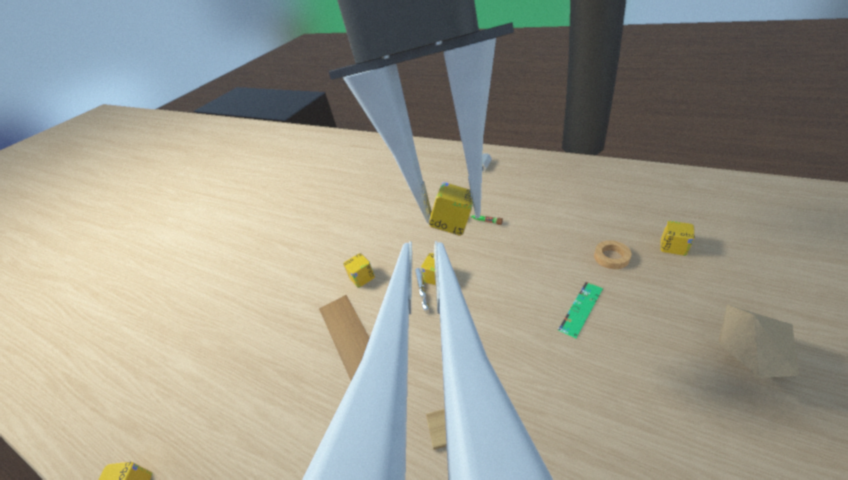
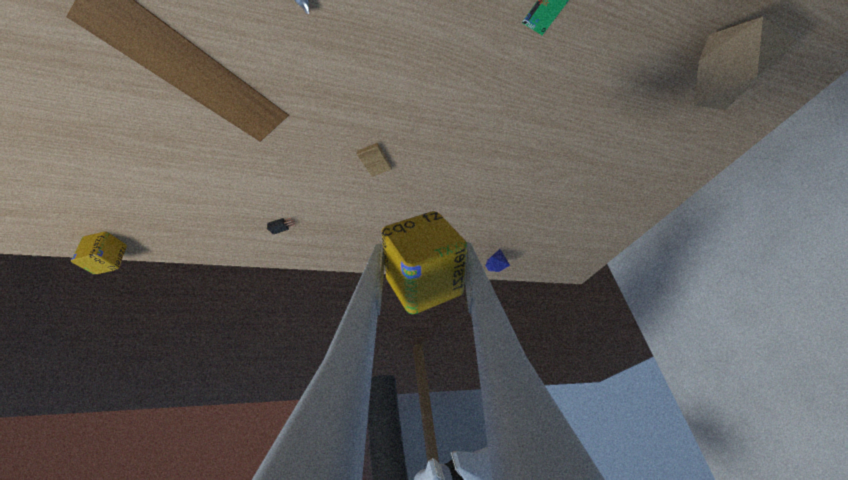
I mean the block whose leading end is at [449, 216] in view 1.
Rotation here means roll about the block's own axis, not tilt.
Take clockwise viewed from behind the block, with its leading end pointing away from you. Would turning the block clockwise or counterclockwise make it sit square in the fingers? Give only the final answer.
Clockwise
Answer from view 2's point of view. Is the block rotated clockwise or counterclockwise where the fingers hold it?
Counterclockwise
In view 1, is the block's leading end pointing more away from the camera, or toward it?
Toward
